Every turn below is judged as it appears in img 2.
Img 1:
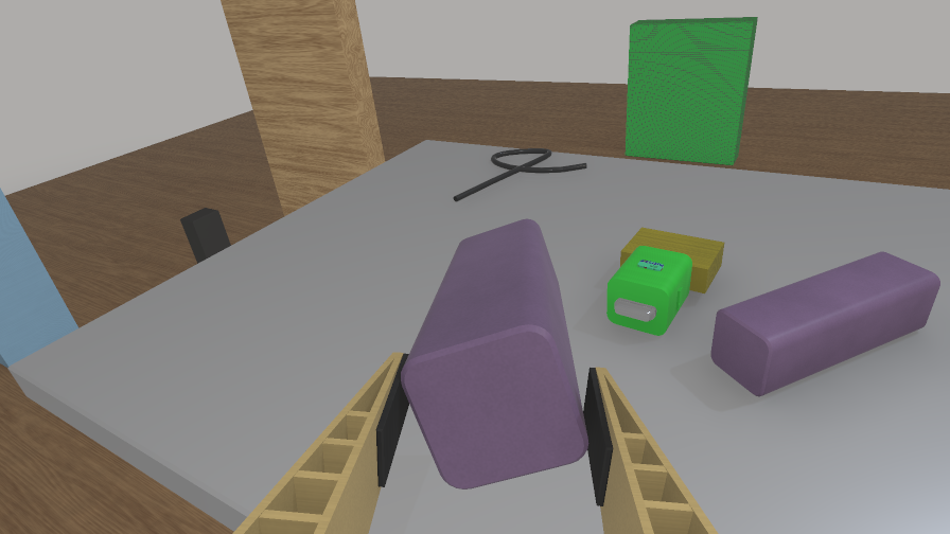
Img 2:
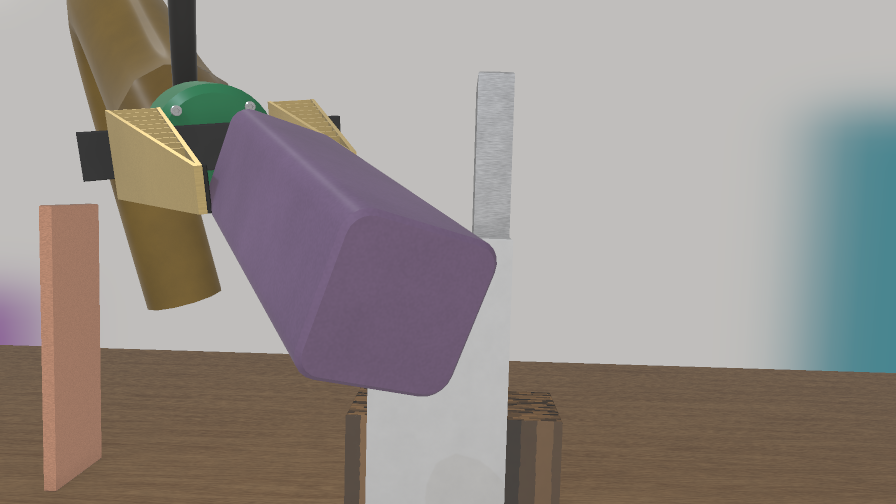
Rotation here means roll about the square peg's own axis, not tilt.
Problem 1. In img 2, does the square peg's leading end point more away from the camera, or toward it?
Toward
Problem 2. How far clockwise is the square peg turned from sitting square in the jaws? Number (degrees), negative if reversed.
+23
